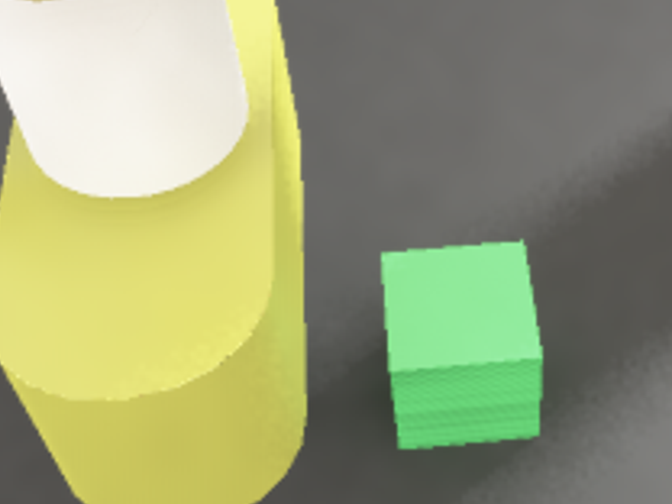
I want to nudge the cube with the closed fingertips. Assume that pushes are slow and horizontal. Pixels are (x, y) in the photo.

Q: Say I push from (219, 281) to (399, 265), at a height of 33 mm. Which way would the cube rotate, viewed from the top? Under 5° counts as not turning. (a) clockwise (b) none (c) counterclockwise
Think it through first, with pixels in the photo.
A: In the photo, it goes mostly right.
The center of mass is at (461, 346). Projected to the push's height, it's at (459, 315).
The push's line passes above the center of mass.
Pushing right, above the center of mass, turns it clockwise.
Answer: a
